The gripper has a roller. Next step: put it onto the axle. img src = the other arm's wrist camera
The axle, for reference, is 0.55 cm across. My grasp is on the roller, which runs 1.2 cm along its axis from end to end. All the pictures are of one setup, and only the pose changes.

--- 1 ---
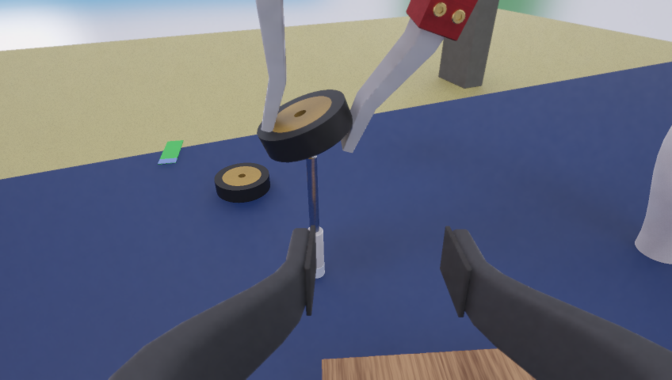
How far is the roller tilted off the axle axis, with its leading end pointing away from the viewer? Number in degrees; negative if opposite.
1
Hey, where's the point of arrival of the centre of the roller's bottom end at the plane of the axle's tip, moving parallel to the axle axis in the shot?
(311, 159)
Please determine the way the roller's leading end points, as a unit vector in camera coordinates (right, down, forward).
[0.35, 0.76, 0.55]
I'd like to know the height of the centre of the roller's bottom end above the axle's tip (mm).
12.7

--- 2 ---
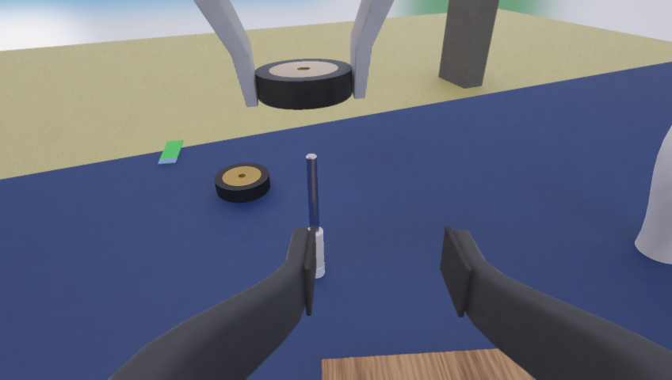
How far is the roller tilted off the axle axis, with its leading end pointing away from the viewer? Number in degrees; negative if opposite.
-3
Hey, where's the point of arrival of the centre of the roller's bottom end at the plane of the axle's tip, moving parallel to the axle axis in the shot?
(308, 153)
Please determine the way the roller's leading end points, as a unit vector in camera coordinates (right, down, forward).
[0.03, 0.87, 0.50]
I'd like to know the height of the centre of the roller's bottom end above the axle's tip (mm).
30.2

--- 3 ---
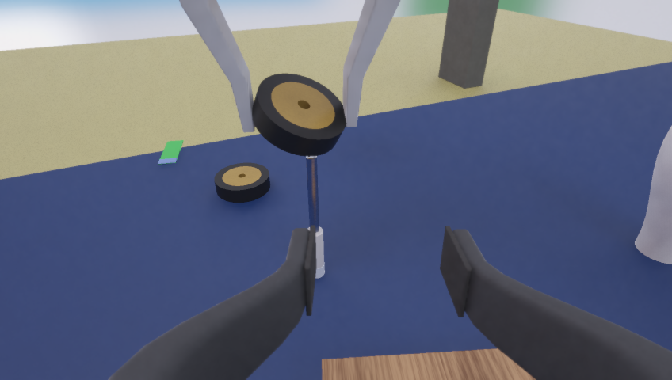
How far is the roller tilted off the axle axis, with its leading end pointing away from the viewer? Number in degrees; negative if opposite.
20
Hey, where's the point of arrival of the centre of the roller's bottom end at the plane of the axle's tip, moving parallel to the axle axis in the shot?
(297, 152)
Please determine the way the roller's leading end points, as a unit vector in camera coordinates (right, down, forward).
[-0.38, 0.59, 0.71]
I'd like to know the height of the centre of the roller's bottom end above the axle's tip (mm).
16.1

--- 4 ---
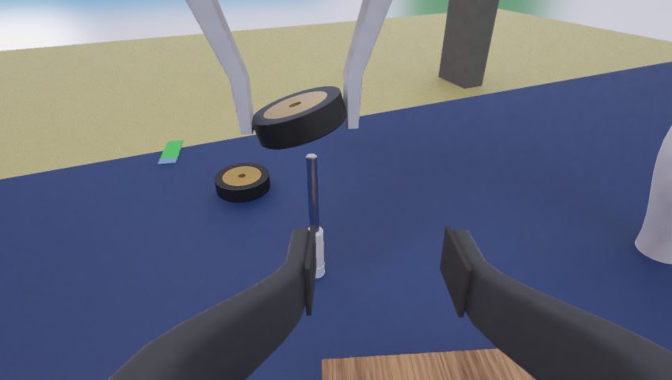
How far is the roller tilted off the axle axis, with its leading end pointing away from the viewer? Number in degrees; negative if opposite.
-5
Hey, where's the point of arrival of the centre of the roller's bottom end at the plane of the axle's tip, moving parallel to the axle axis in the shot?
(305, 157)
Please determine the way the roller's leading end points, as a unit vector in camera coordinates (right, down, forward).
[0.29, 0.83, 0.47]
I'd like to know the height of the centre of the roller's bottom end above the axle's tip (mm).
15.6

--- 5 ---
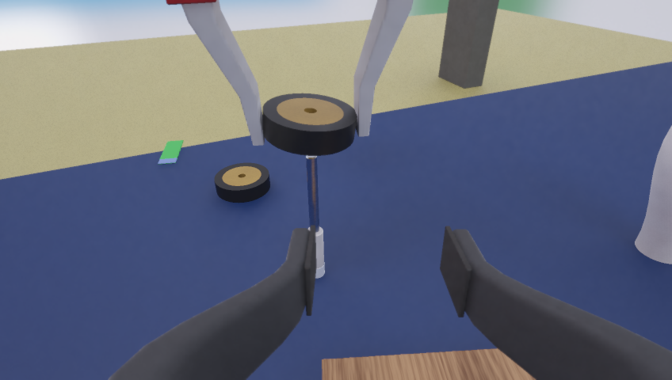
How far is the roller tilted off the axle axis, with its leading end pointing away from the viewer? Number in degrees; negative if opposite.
2
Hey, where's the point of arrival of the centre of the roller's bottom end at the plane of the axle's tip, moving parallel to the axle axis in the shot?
(309, 157)
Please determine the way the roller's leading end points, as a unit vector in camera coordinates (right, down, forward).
[-0.10, 0.82, 0.56]
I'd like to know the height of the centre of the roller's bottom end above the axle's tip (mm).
12.6

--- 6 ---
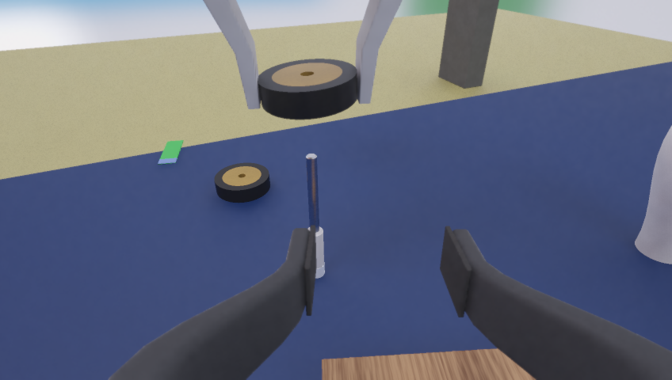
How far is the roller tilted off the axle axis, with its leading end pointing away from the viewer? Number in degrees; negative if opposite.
2
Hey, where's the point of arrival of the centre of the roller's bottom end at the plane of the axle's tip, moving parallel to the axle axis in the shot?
(312, 157)
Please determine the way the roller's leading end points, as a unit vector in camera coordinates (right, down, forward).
[0.07, 0.82, 0.57]
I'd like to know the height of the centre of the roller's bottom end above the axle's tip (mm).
29.7

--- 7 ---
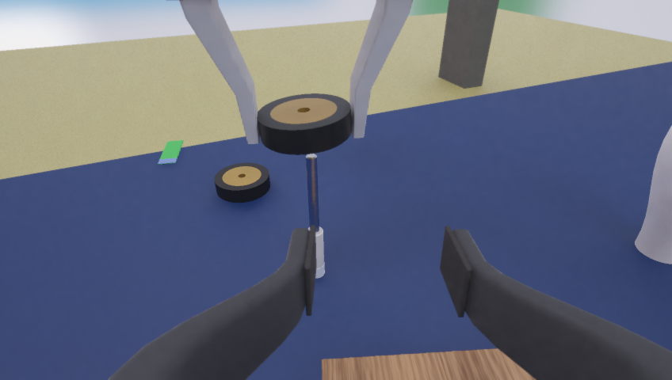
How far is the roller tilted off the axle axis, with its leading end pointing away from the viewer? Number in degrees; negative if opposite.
0
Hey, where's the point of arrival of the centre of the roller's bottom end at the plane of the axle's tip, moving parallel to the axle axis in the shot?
(307, 157)
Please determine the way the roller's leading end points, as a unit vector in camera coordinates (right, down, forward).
[0.07, 0.83, 0.55]
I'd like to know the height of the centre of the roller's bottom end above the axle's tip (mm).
12.7

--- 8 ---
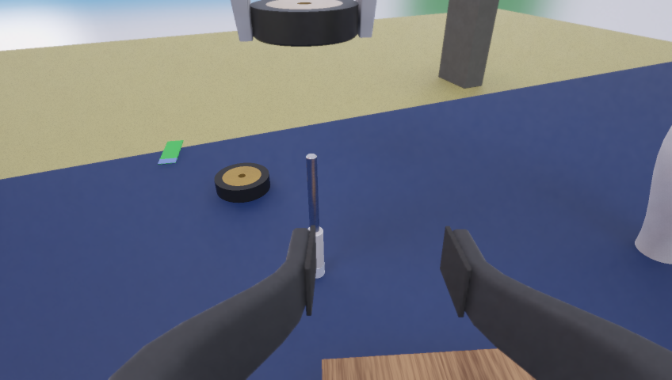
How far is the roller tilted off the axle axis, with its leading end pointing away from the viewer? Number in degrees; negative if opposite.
0
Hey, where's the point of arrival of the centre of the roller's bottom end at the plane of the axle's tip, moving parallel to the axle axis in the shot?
(311, 155)
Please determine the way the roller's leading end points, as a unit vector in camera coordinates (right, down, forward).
[0.01, 0.84, 0.54]
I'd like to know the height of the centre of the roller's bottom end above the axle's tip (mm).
57.3
